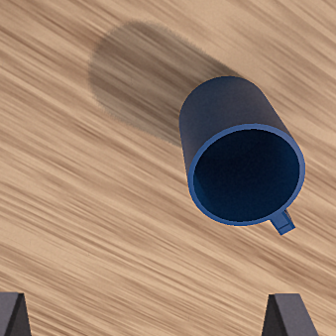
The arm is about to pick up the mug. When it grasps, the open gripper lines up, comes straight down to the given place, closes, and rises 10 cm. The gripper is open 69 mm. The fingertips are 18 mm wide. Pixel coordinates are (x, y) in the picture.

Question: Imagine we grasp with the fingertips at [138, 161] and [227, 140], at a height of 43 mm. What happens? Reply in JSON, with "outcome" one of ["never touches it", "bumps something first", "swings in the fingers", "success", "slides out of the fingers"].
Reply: {"outcome": "success"}
